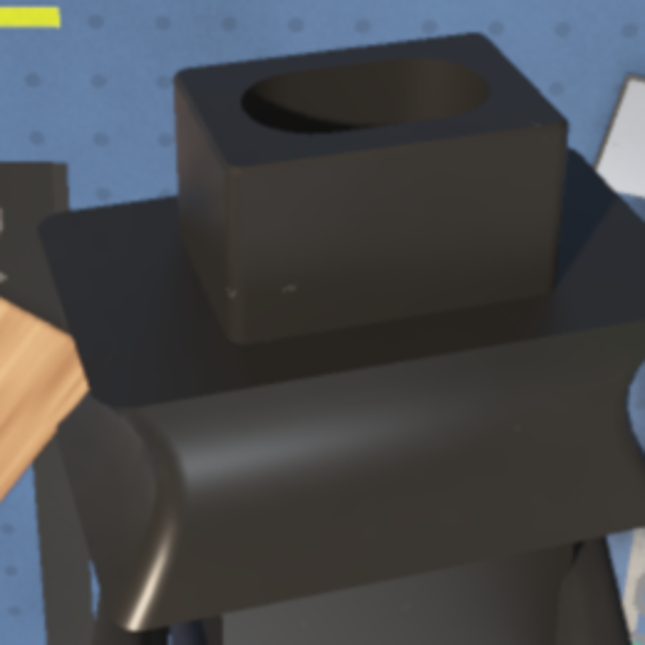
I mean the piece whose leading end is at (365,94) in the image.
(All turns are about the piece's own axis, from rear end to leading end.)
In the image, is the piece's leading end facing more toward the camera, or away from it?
toward
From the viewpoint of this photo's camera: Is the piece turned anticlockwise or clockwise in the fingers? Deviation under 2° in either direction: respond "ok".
anticlockwise
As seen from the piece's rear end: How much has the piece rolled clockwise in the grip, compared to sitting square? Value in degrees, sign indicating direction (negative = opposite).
16.2
